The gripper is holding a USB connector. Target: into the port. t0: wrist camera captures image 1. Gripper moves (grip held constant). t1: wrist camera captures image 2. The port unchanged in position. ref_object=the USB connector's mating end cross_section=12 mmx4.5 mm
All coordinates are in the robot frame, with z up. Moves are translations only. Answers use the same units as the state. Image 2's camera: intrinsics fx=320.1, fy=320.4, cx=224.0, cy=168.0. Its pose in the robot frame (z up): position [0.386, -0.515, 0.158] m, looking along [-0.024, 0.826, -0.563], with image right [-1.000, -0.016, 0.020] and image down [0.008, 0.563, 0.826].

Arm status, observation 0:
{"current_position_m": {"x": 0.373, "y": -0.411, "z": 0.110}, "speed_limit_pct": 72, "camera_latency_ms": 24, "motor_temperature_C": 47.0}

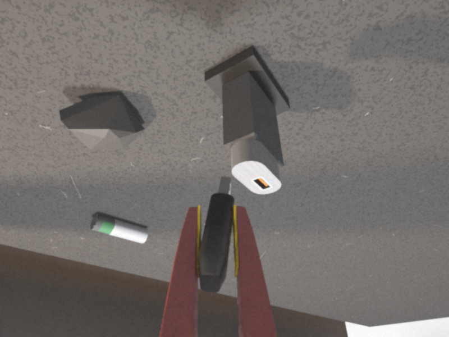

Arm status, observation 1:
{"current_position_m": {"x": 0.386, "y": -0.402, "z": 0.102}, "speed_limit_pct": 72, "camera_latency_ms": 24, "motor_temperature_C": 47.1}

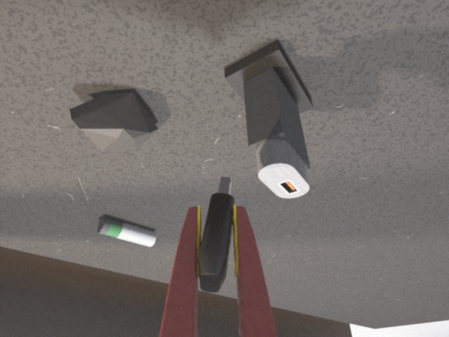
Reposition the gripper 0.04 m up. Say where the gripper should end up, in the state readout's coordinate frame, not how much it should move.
{"x": 0.386, "y": -0.402, "z": 0.142}
